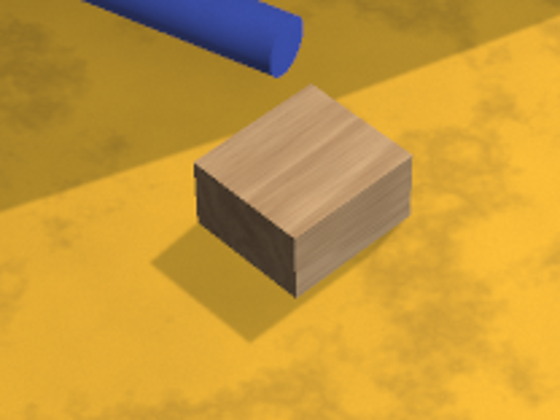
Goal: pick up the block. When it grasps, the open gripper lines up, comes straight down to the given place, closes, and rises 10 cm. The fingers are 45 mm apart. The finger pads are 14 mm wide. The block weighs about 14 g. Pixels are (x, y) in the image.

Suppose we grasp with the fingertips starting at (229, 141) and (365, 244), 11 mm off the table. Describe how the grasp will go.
It's held firmly, and lifts cleanly.
